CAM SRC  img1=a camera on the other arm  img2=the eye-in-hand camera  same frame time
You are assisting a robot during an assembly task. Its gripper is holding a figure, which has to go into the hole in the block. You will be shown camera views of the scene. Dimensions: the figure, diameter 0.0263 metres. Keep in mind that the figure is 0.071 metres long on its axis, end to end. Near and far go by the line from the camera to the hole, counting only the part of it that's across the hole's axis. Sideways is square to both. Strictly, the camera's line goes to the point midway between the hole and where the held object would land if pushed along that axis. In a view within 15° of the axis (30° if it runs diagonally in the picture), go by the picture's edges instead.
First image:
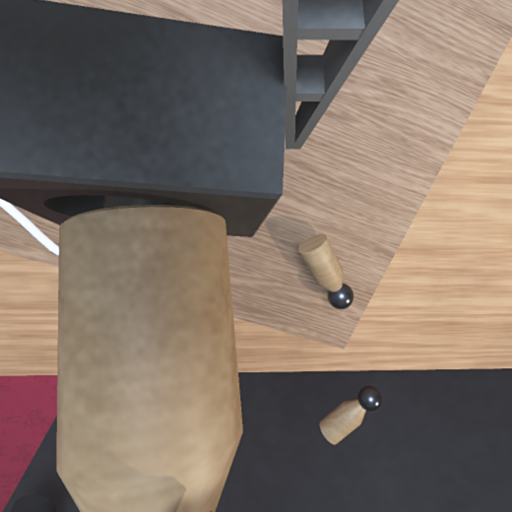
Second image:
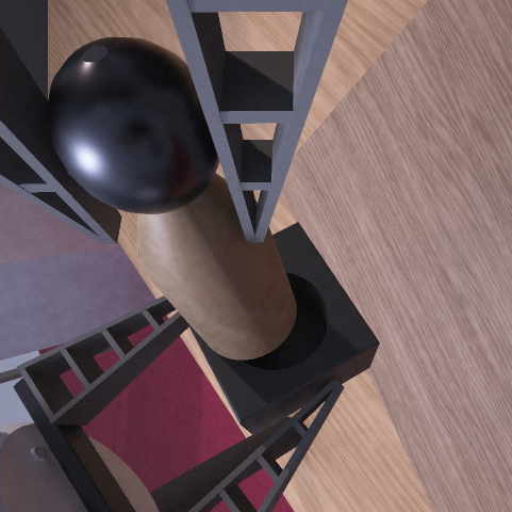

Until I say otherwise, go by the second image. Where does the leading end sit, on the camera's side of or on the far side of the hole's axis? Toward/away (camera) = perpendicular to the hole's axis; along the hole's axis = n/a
Far side
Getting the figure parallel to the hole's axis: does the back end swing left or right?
Right
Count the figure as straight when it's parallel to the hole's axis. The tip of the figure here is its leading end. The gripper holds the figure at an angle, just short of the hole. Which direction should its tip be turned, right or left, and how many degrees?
Left, 5 degrees
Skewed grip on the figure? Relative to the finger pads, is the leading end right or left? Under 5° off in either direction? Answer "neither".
Right
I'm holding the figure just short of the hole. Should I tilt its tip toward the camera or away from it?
Away from the camera.
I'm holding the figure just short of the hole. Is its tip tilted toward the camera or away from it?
Toward the camera.
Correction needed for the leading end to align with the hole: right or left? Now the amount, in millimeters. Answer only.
Right, 6.5 mm
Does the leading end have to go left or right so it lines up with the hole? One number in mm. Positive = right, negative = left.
6.5
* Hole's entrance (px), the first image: (134, 214)
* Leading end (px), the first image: (147, 225)
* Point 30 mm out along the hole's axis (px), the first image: (115, 386)
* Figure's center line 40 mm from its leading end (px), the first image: (157, 485)
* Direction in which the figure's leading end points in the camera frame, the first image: [-0.12, -0.97, 0.22]
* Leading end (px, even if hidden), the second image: (248, 314)
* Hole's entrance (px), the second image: (275, 318)
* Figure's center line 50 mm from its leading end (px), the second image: (167, 177)
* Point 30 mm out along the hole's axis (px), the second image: (261, 265)
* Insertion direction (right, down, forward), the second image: [0.00, 0.36, 0.93]
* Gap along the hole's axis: 2.7 mm
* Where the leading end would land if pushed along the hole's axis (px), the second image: (250, 318)
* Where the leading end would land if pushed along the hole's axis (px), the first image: (149, 209)
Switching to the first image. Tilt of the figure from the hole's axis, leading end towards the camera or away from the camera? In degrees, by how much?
Away, 5°
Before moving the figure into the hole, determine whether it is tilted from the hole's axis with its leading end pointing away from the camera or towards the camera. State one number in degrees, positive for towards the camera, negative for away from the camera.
-5
